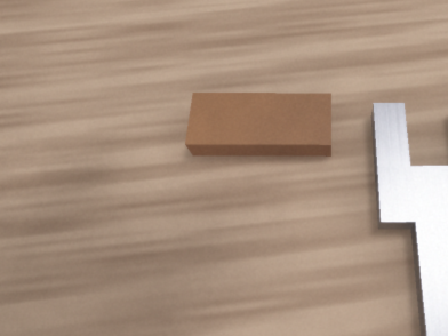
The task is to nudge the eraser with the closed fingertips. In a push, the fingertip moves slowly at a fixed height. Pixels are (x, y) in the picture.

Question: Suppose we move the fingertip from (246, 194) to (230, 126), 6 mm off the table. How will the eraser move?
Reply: It slides, and turns clockwise by about 25° (seen from above).
